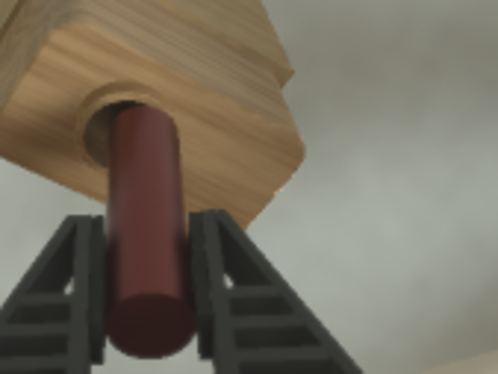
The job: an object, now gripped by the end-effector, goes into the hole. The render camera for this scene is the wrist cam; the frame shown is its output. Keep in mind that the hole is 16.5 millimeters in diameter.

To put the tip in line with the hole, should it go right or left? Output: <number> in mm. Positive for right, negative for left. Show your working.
Tip at [143, 136], hole at [125, 136]
Gap along the axis ≈ 3.5 mm
Pushed straight in, it lands at [141, 126]
Its miss has a component of 17.6 px right
Scale that way ≈ 5.16 px/mm
Offset = 17.6 / 5.16 = 3.4 mm
=> -3.4
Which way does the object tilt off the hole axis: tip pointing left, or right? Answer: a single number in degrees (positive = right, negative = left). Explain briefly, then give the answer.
Tip at [143, 136]
50 mm back along its center line: [150, 320]
If it were straight, that would be at [176, 322]
The difference has a component of 25.7 px left
At about 6.83 px/mm, that's 25.7 / 6.83 = 3.8 mm
Its tail end leans asin(3.8 / 50) = 4° that way, so its tip points right
=> 4
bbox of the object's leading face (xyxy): [108, 106, 178, 165]
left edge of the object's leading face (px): [108, 140]
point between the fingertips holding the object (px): [147, 234]
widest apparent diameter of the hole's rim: 85 px
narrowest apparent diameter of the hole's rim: 70 px
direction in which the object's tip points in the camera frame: [-0.01, -0.56, 0.83]
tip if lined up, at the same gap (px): [126, 146]
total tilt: 4°
